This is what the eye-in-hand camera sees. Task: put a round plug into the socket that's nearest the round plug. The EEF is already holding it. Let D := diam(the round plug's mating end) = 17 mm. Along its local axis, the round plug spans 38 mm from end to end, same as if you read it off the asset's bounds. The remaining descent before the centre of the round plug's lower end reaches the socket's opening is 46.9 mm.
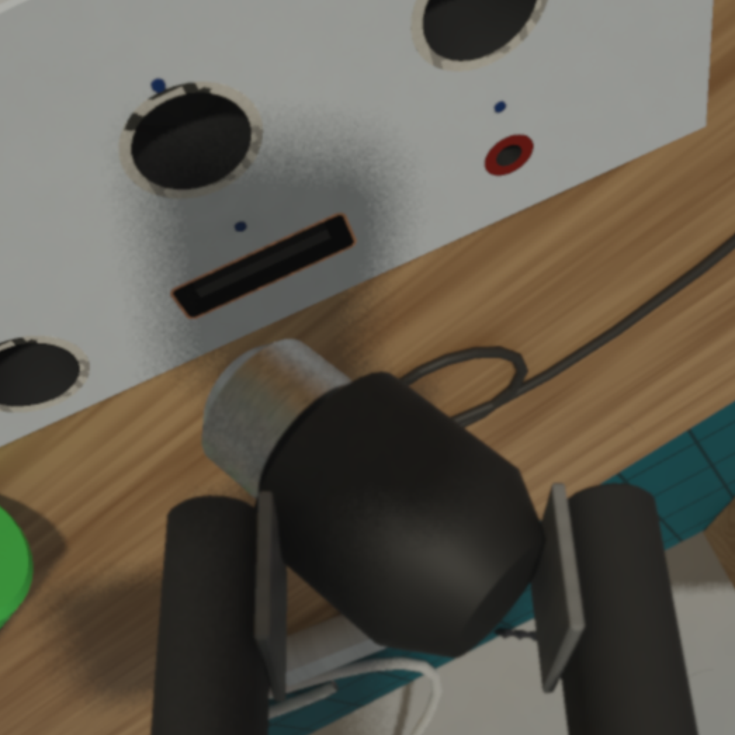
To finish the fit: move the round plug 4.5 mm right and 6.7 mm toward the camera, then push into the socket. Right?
Not yet. That move goes the wrong way. Tilt the round plug's rear end 28° left, pivoting on its tip. Move the round plug 4.5 mm right and 6.7 mm away from the camera. Then push it straight in.
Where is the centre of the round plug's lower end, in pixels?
[242, 389]
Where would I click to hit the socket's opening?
[192, 143]
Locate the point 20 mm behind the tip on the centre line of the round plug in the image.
[369, 493]
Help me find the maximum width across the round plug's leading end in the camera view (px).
103
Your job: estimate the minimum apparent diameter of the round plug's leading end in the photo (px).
50
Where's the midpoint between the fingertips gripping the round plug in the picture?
[409, 529]
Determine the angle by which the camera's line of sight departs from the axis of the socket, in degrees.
43
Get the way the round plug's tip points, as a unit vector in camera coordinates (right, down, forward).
[-0.73, -0.58, 0.35]
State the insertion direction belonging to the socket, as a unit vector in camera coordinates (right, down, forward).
[-0.33, -0.82, 0.47]
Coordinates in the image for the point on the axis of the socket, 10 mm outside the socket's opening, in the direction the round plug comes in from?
[210, 192]
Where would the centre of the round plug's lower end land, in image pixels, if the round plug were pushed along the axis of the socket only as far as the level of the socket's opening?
[148, 117]
